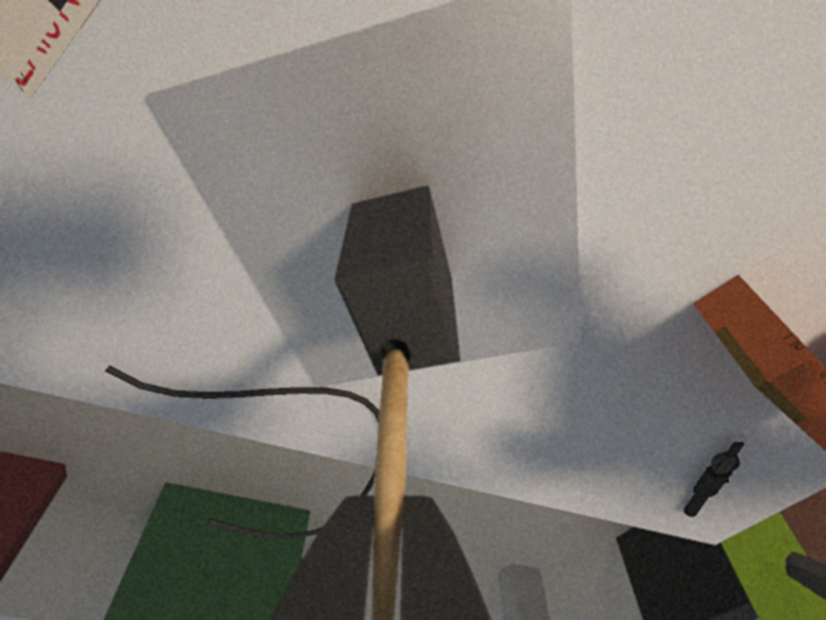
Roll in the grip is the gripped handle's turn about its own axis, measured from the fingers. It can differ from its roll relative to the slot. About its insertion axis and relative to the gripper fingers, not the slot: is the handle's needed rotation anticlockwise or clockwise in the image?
clockwise
